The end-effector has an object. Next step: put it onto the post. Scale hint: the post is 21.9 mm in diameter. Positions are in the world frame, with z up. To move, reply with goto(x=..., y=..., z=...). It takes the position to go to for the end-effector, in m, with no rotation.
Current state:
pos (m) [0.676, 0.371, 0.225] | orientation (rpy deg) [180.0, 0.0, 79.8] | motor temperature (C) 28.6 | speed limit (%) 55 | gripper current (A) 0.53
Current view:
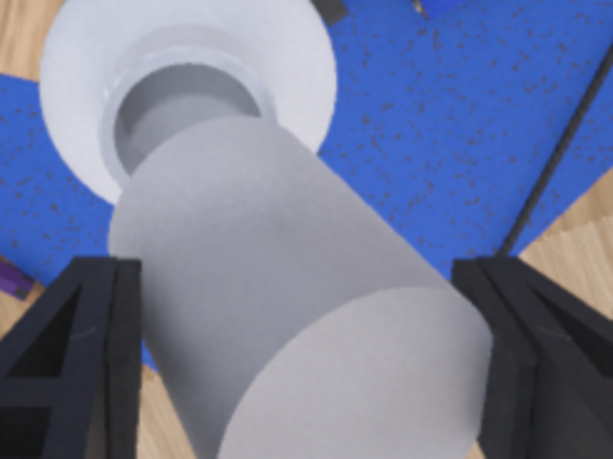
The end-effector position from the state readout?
[0.676, 0.371, 0.225]
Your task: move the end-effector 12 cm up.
goto(x=0.676, y=0.371, z=0.345)
